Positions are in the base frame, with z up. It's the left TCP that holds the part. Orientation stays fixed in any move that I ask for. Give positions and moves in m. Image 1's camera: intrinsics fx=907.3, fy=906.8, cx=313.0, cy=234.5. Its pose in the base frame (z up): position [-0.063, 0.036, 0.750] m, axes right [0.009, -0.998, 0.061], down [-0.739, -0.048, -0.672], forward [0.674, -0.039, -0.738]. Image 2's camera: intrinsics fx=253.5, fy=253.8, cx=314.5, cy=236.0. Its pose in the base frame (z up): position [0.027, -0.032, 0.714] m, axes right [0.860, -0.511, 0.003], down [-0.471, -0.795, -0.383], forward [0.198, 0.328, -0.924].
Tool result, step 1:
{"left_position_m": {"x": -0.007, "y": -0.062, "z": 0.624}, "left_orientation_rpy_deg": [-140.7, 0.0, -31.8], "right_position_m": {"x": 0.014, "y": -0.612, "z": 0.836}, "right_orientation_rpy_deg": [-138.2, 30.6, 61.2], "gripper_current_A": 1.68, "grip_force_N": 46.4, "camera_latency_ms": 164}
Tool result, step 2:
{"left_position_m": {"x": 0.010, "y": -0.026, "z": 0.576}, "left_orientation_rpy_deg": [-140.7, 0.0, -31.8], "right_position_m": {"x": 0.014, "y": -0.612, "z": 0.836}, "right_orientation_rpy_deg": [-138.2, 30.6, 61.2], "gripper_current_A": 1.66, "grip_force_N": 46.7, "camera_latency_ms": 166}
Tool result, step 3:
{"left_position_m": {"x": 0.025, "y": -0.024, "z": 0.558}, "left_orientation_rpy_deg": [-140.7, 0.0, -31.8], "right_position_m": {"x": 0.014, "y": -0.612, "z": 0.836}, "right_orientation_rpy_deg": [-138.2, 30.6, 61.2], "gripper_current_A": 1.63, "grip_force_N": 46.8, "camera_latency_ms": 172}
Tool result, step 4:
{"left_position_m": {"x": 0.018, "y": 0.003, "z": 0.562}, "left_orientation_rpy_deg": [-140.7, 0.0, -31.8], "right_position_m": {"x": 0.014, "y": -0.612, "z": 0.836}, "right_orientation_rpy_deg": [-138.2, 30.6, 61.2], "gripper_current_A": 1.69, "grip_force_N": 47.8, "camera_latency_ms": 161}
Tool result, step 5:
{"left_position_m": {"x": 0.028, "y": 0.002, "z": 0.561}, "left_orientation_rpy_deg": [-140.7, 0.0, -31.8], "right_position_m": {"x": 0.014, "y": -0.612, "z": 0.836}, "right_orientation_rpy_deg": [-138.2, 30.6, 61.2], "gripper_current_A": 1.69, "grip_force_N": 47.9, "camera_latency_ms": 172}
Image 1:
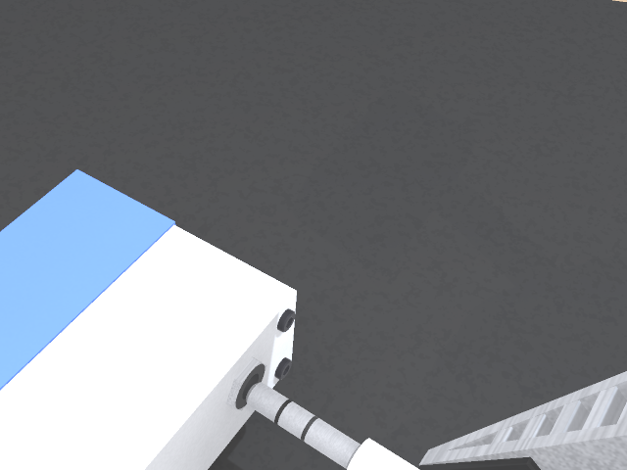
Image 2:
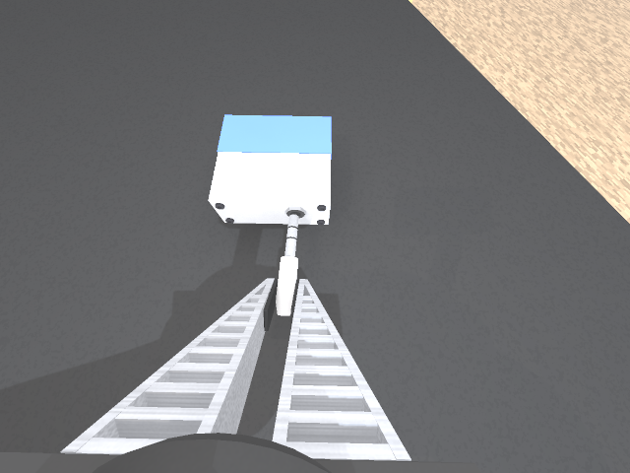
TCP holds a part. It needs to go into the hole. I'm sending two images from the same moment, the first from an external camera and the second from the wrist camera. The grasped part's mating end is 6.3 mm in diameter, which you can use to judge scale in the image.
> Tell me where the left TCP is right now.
{"x": 0.028, "y": 0.002, "z": 0.561}
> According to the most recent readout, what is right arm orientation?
[-138.2, 30.6, 61.2]
